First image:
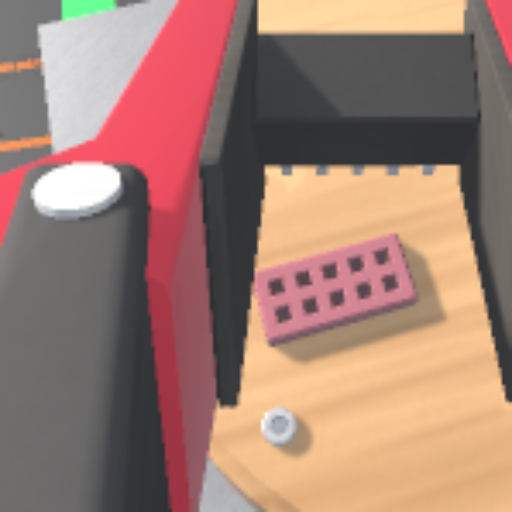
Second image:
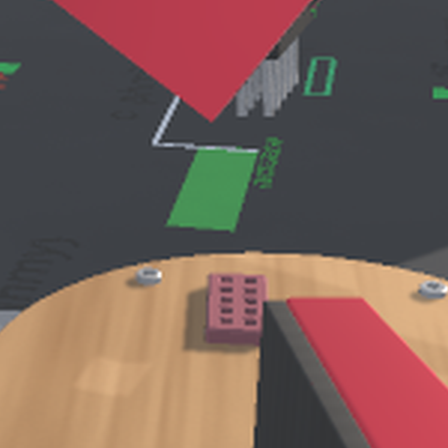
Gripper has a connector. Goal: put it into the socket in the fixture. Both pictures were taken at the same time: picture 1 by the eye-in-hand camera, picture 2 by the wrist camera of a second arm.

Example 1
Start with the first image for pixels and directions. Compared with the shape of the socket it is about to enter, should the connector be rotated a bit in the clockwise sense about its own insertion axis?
No

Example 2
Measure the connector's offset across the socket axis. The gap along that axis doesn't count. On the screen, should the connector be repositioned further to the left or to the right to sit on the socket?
It should be repositioned further to the left.

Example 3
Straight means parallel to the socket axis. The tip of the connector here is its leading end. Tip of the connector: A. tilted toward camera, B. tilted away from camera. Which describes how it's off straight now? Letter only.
B

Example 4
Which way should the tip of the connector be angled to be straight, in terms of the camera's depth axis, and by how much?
Toward the camera, 6°

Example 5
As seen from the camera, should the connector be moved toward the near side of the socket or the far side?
near

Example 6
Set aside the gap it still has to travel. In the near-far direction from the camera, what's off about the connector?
It's too far from the camera.

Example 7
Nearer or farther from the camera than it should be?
farther
